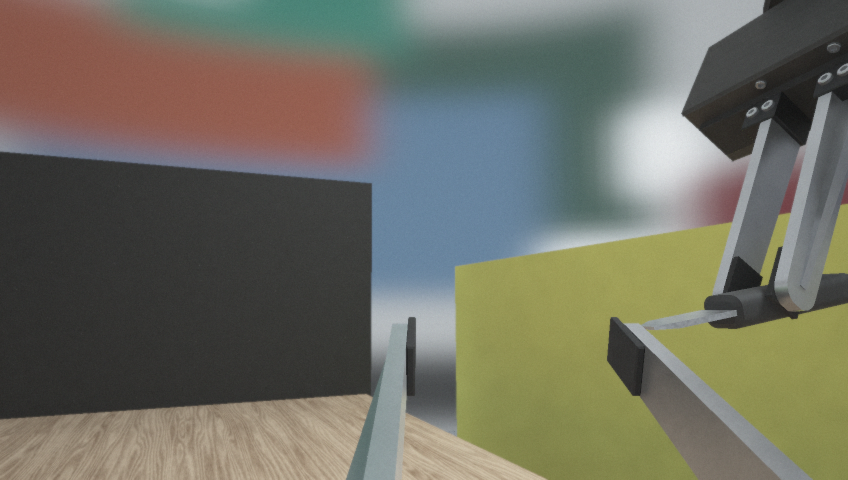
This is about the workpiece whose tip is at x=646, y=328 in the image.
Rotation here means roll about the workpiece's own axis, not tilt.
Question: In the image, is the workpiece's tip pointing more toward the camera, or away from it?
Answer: Toward
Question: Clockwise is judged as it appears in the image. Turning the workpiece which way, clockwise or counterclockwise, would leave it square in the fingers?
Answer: Counterclockwise
